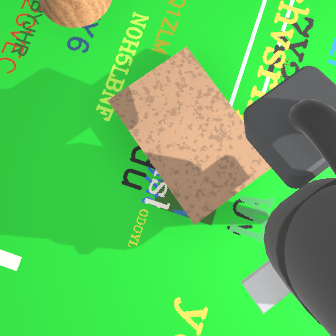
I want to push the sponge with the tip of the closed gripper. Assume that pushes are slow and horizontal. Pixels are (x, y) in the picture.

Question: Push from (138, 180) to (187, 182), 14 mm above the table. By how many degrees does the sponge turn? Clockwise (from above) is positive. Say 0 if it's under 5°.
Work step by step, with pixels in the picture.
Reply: In the picture, it goes mostly right.
The center of mass is at (191, 135).
The push's line passes below the center of mass.
Pushing right, below the center of mass, turns it counterclockwise.
Answer: -18
